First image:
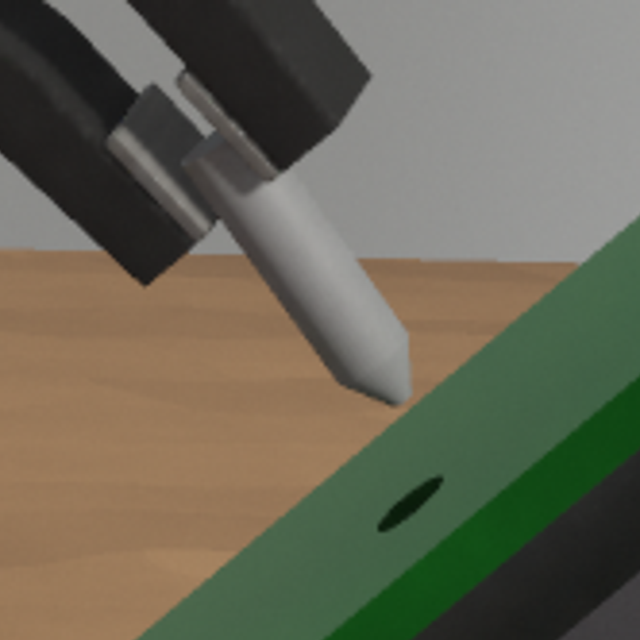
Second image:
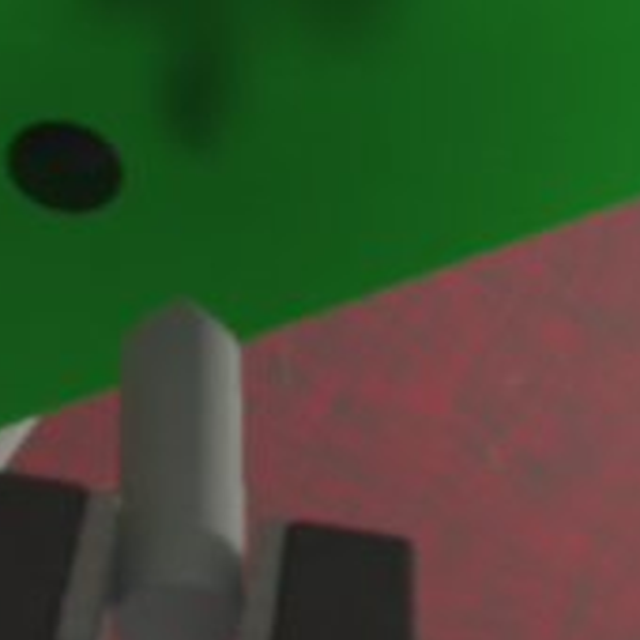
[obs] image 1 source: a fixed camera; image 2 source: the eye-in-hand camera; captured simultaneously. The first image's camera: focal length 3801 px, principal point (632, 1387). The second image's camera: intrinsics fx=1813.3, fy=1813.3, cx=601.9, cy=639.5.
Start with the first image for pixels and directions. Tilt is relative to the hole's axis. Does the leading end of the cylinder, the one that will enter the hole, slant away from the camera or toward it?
away
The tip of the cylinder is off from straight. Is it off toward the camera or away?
away
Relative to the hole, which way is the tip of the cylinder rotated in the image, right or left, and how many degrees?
Left, 3 degrees
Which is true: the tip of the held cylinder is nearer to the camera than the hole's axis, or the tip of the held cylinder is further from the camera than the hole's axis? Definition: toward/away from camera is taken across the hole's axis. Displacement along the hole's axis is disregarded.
Nearer
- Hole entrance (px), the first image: (410, 504)
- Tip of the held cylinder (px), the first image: (402, 400)
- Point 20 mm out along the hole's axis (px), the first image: (301, 368)
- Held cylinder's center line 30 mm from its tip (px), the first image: (244, 177)
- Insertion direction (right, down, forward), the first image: [0.60, 0.68, 0.42]
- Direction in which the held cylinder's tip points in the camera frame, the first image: [0.55, 0.70, 0.45]
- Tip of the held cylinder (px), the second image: (180, 309)
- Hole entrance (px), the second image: (65, 168)
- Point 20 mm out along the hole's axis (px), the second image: (38, 322)
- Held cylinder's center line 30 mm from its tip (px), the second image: (178, 574)
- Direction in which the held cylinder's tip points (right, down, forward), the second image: [-0.14, -0.78, 0.61]
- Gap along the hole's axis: 12 mm
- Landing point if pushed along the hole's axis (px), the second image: (189, 222)
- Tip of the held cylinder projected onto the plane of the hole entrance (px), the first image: (466, 481)
